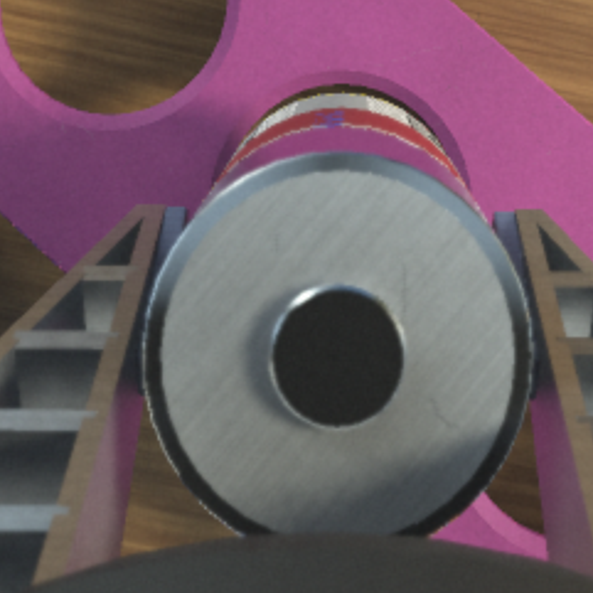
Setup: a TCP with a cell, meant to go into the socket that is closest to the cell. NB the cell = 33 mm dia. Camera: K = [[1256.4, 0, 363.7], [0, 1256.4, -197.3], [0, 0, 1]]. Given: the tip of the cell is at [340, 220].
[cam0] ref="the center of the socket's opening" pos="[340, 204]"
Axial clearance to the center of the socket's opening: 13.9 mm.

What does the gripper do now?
It's lined up and straight, so slide it straight in.
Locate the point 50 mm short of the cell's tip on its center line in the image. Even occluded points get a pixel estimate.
[338, 319]
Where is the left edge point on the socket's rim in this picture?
[223, 204]
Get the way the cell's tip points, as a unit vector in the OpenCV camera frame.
[-0.02, 0.15, 0.99]
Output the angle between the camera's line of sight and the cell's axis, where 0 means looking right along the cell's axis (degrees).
10°
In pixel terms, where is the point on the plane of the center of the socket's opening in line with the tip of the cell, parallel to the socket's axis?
[340, 202]
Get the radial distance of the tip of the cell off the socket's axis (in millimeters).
0 mm
